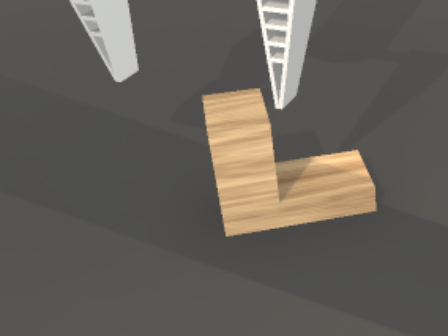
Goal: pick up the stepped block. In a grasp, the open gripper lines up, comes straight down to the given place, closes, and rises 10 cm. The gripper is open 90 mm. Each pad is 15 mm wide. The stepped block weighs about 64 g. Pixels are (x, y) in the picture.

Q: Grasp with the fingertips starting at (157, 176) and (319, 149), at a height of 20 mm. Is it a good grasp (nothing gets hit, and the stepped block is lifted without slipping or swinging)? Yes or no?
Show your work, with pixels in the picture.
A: Way in: clear.
The fingers overlap it by 42 mm from their tips.
Width at the pads: 29 mm
Once gripped, the pads press on it head-on.
Weight: about 64 g
Center of mass: (267, 169), 22 mm horizontally from the middle of where it's gripped
The pads can hold that.
Answer: Yes
